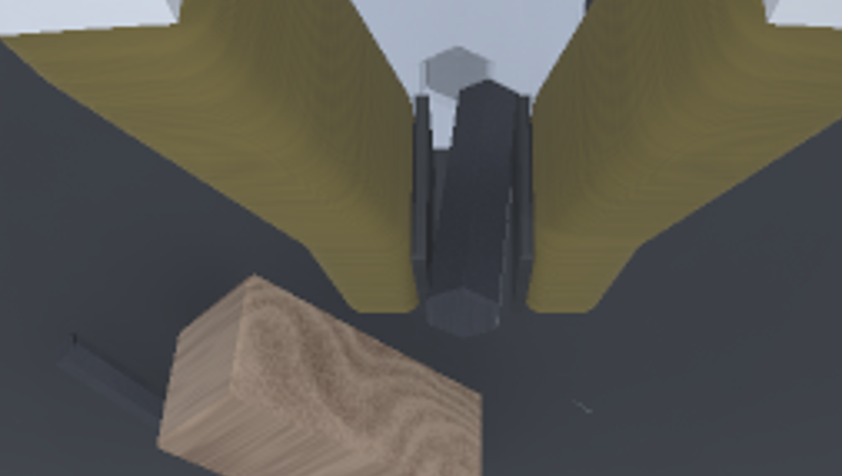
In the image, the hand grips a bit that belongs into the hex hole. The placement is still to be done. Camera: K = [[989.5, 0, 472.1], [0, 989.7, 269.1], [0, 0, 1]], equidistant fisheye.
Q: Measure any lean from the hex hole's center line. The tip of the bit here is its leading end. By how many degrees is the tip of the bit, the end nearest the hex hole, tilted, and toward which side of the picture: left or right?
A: 5° to the right

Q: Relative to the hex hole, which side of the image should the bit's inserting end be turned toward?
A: Left

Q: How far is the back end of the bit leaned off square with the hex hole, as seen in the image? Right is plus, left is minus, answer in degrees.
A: -5°

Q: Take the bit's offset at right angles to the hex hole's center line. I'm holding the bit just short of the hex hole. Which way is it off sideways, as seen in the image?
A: Right.

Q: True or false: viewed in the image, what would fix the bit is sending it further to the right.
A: False

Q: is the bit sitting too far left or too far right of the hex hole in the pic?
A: too far right
